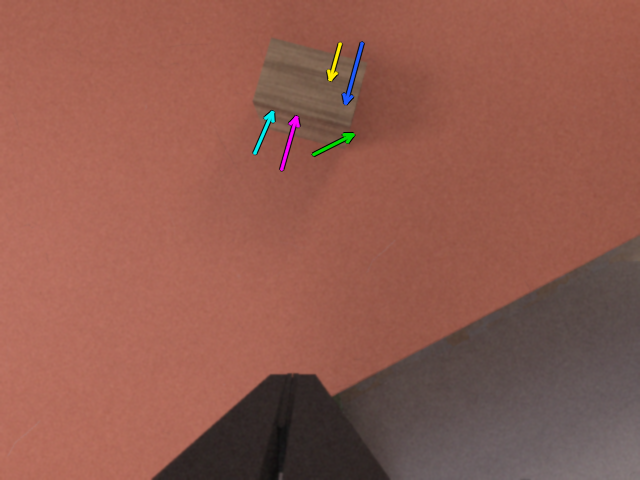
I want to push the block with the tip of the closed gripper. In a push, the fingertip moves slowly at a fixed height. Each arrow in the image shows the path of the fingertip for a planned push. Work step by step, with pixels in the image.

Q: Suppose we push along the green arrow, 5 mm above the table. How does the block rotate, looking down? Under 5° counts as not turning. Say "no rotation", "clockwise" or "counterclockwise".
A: Center of mass: (310, 97)
Path: (313, 154) to (352, 134)
Looking along the push, its line passes 39 mm right of the center of mass.
Pushing on the right turns it counterclockwise.
Answer: counterclockwise
